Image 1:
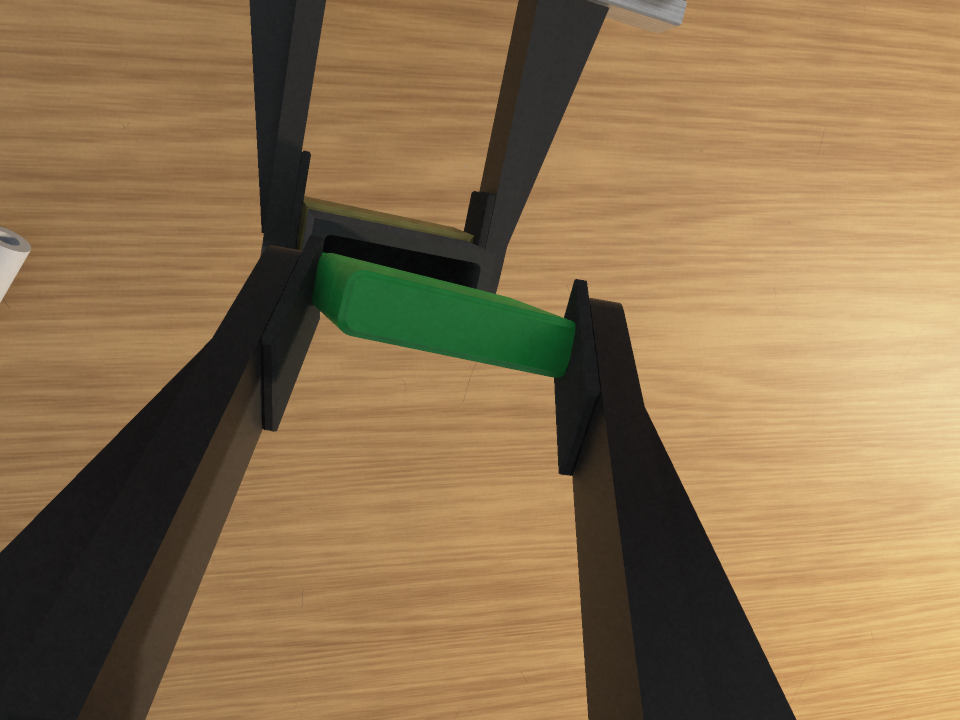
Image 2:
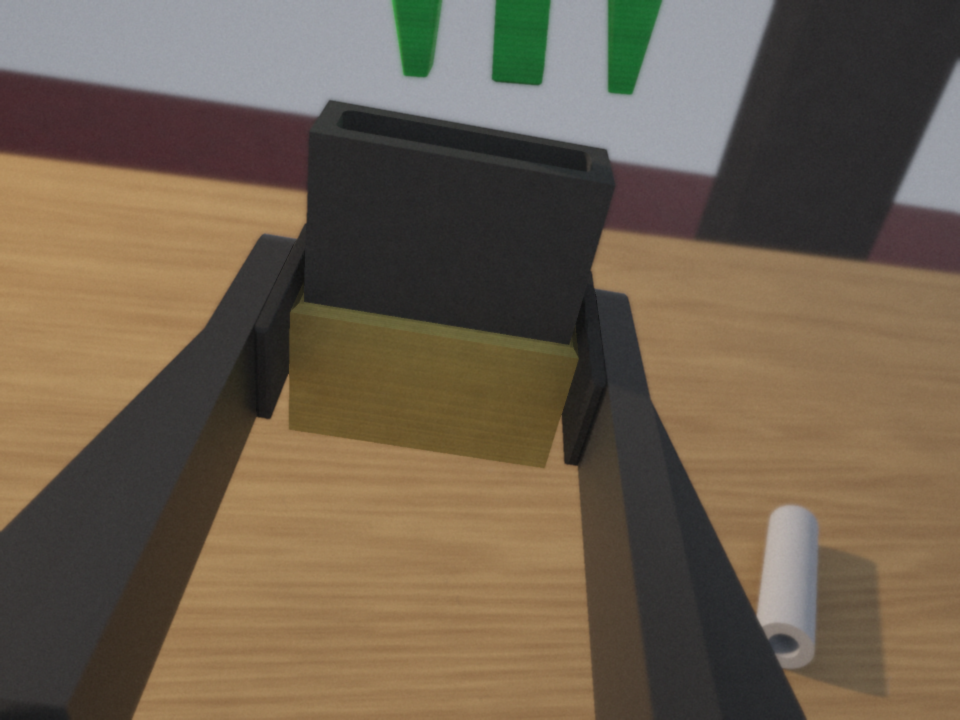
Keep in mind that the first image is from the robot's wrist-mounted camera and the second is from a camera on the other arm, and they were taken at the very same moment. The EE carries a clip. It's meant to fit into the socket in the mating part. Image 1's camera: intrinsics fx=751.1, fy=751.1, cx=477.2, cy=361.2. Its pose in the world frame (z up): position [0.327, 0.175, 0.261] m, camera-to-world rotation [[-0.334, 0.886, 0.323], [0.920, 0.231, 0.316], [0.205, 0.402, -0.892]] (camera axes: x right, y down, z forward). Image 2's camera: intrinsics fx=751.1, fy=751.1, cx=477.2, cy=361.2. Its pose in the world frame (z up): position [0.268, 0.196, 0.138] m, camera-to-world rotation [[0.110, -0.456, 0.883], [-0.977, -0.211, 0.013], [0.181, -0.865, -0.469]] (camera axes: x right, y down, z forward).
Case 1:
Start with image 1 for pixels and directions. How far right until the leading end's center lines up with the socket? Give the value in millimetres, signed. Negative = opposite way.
5.5

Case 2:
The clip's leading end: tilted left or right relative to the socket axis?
Left

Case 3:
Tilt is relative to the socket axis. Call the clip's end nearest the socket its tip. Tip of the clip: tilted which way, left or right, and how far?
7.3° to the left

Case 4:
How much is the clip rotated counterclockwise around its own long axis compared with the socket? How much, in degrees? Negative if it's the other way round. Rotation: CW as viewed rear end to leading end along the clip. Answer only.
-4.0

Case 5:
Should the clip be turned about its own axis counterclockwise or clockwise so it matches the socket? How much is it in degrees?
Counterclockwise, 4.0°

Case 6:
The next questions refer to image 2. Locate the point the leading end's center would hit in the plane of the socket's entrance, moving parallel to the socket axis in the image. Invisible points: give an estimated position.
(506, 138)

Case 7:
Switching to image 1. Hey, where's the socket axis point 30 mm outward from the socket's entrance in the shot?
(432, 292)

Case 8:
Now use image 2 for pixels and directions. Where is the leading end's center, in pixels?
(518, 78)

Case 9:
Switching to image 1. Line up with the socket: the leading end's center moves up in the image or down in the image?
Up

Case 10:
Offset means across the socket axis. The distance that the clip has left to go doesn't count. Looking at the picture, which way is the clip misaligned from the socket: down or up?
Down

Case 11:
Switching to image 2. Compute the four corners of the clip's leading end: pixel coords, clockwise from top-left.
(410, 61), (631, 79), (633, 95), (401, 76)

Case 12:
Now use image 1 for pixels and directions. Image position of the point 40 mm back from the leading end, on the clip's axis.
(454, 321)

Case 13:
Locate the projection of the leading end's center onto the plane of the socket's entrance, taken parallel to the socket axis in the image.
(375, 275)

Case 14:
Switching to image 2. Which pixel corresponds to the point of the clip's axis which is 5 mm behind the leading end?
(521, 35)

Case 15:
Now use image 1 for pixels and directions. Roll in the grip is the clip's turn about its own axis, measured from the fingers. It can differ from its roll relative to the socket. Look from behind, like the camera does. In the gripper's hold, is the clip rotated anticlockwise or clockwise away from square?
It's rotated clockwise by 6.2 degrees.

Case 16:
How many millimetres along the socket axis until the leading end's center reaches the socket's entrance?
7.7 mm

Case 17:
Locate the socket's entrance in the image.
(402, 265)

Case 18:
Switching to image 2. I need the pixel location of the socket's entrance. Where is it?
(467, 140)

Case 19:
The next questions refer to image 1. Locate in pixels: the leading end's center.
(380, 282)

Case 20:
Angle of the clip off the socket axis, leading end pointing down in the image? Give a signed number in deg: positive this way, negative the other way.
1.0

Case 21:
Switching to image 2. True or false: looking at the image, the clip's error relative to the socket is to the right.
True

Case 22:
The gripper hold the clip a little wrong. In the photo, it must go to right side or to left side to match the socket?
Left side
